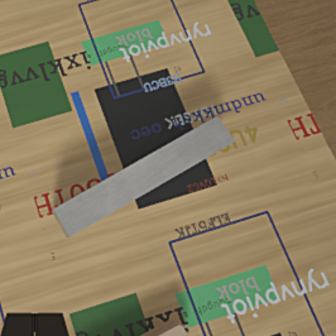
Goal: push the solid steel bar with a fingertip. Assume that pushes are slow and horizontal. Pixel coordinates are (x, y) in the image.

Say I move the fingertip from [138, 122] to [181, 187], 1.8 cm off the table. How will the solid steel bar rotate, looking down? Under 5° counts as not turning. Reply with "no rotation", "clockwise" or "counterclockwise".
clockwise
